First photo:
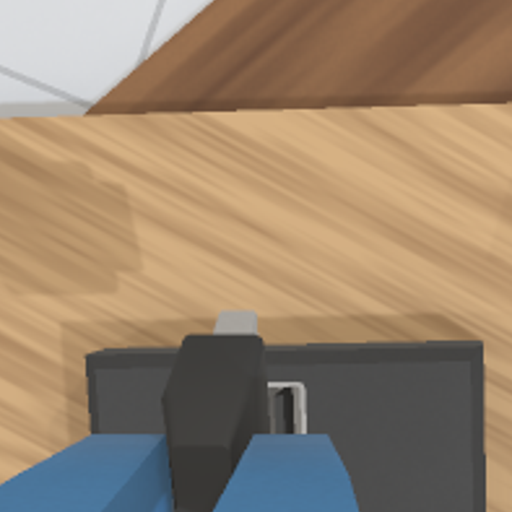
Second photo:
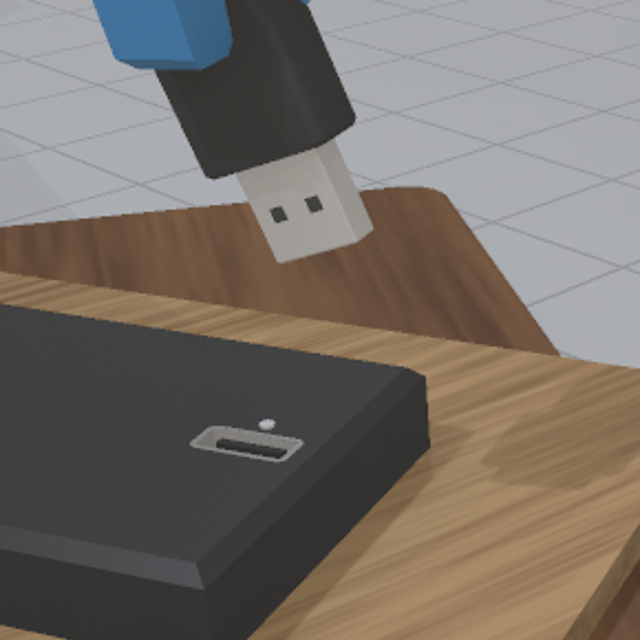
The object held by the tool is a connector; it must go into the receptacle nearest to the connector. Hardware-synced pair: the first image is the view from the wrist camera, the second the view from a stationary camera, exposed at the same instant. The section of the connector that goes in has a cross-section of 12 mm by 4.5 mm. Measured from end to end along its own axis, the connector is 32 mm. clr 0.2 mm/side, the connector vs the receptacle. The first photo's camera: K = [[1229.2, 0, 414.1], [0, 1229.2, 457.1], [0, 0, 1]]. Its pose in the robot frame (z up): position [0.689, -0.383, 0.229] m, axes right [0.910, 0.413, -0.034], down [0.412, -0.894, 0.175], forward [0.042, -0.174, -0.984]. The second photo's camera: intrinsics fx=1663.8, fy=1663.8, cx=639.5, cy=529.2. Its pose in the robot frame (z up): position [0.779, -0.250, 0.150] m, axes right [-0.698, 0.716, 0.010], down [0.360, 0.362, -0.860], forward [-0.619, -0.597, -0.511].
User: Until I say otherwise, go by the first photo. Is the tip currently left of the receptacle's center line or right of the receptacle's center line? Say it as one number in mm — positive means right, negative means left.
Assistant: -1

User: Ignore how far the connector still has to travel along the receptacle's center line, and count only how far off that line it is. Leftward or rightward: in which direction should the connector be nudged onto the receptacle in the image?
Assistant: Rightward

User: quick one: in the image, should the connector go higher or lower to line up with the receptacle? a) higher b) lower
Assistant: b

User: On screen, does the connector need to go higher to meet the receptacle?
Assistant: No

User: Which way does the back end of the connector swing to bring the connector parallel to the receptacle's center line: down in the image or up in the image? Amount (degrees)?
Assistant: Up, 21°
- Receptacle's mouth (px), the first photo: (285, 428)
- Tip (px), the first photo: (241, 354)
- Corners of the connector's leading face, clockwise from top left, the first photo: (219, 309), (256, 309), (262, 396), (227, 396)
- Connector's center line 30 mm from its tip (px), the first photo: (206, 485)
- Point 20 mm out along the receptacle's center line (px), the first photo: (264, 451)
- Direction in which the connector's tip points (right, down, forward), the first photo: [0.00, -0.52, 0.85]
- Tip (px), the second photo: (326, 247)
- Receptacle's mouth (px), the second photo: (246, 443)
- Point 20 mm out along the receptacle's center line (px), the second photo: (228, 299)
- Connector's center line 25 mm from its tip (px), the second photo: (233, 43)
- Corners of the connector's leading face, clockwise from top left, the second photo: (277, 265), (296, 251), (375, 229), (357, 243)
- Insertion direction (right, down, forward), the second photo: [-0.01, 0.86, 0.51]
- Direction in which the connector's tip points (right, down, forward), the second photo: [0.34, 0.85, 0.40]
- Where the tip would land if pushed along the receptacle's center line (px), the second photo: (345, 457)
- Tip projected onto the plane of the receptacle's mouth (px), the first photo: (274, 336)
